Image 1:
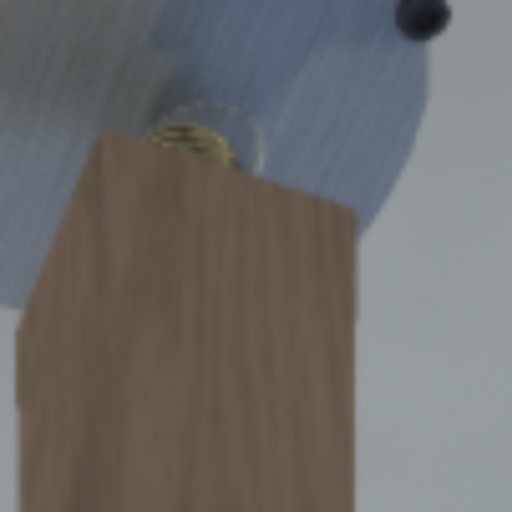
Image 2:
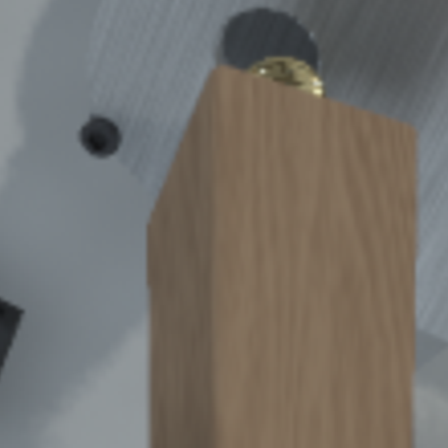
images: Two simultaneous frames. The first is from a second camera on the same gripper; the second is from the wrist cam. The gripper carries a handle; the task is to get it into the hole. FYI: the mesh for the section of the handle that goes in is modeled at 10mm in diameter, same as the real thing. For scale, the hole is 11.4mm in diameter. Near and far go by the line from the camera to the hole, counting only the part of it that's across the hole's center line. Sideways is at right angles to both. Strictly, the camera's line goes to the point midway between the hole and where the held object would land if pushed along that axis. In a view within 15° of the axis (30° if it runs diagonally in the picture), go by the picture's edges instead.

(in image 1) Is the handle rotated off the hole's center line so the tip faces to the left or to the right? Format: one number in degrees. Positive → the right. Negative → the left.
12

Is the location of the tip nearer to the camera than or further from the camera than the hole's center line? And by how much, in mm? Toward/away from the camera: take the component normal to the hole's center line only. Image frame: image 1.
Nearer, 3 mm

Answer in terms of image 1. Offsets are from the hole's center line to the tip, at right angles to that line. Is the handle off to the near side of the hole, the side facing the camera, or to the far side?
near

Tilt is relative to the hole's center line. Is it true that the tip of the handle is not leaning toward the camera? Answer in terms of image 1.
Yes

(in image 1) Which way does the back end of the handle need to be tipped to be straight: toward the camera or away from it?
The back end needs to be tipped away from the camera.

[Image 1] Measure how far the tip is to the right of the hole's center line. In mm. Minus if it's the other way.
-2

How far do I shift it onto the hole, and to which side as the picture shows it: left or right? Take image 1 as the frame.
2 mm to the right
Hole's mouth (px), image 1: [199, 161]
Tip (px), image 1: [182, 170]
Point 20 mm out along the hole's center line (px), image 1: [262, 296]
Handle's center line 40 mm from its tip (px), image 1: [183, 454]
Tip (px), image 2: [280, 93]
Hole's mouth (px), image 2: [267, 57]
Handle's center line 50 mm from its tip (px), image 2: [279, 397]
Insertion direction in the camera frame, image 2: [0.25, -0.44, 0.86]
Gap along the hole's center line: 4 mm
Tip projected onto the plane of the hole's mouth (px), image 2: [289, 77]
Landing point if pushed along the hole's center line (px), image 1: [171, 145]

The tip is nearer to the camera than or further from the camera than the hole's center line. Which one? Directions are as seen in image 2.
Further

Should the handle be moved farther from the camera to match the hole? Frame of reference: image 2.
No
